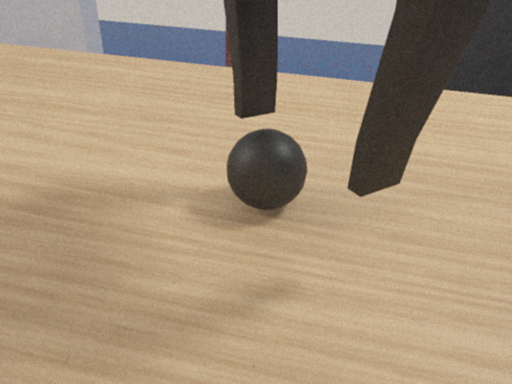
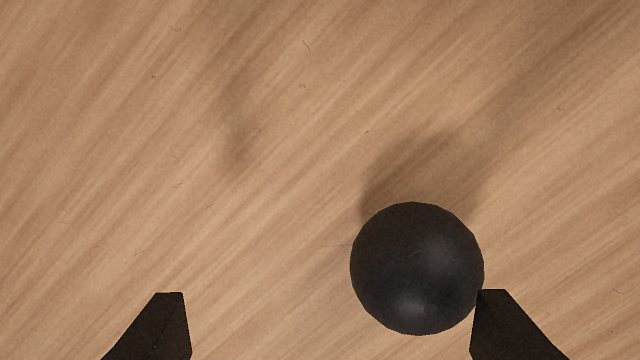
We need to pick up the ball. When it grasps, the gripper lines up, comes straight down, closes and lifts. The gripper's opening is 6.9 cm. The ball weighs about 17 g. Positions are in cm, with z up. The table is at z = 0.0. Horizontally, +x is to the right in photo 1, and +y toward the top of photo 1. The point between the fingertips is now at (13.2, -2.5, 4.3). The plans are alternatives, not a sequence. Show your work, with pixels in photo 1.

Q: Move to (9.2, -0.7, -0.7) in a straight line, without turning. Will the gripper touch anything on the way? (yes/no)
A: Path of the gripper's tip: (304, 143) to (210, 216)
Height above the table: 4.3 cm to -0.7 cm
After 5.8 cm, a finger hits the table at (174, 181).
Answer: yes

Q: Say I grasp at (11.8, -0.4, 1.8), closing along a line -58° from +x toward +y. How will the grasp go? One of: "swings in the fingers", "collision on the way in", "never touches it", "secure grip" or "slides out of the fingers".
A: Open fingertips: (229, 145) and (310, 208)
Their height above the table: 1.8 cm
Way in: clear.
The fingers overlap it by 2.1 cm from their tips.
Width at the pads: 3.7 cm
Once gripped, the pads press on it head-on.
Weight: about 17 g
Center of mass: (266, 169), 0.1 cm horizontally from the middle of where it's gripped
The pads can hold that.
Answer: secure grip
